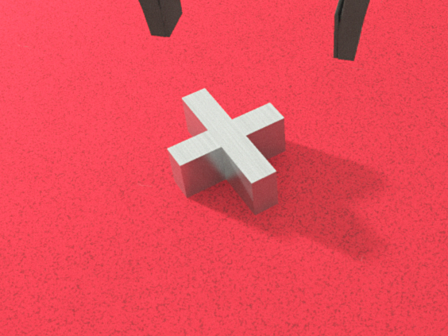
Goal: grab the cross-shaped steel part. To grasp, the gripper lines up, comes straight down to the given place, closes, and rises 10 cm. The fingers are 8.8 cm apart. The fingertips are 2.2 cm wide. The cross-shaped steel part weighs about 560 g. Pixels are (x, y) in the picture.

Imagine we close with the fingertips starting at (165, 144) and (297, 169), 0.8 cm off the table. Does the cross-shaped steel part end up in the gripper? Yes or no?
Yes
